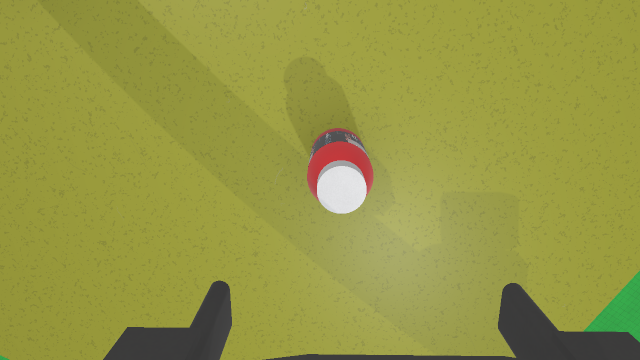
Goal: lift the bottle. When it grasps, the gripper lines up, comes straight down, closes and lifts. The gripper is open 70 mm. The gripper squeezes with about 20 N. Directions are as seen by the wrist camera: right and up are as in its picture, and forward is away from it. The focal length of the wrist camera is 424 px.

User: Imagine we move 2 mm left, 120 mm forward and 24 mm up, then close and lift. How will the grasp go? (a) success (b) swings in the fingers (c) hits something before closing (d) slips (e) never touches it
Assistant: e
